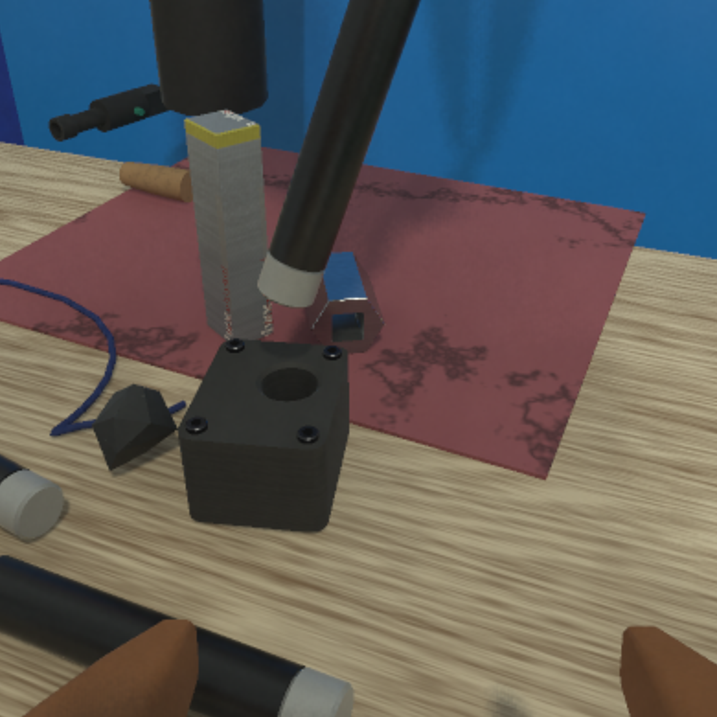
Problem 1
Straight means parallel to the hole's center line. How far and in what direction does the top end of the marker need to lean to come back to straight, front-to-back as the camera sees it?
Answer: 5° toward the camera

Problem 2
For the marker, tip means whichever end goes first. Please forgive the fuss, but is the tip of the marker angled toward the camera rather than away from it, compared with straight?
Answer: Yes

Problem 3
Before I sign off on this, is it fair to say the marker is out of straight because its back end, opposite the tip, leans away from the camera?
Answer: Yes

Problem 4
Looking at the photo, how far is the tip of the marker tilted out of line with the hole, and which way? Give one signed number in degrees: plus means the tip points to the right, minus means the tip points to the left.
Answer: -20°
